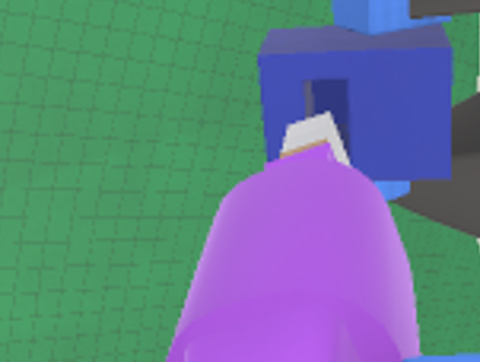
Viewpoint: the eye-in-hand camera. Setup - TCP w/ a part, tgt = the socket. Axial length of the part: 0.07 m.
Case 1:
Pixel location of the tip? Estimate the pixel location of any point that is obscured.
(324,157)

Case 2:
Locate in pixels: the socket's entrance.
(327,121)

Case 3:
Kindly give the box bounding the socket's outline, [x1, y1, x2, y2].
[303, 79, 350, 161]

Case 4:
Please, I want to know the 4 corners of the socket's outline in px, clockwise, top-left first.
(303,81), (346,79), (350,159), (308,161)

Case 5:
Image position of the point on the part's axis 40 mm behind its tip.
(307,321)

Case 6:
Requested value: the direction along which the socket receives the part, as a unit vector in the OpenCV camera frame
[-0.03, -0.52, 0.85]

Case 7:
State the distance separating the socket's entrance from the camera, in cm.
11.8 cm

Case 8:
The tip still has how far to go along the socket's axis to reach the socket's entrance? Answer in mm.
10.3 mm

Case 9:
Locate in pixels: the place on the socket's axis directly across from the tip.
(324,146)

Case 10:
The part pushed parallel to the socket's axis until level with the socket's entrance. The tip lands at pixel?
(327,130)

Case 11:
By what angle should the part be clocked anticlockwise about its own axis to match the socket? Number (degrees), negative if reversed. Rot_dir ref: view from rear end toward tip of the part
-17

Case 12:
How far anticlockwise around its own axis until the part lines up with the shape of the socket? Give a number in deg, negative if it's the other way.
-17

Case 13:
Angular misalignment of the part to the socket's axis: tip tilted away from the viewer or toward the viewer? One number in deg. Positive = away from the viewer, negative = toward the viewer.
0
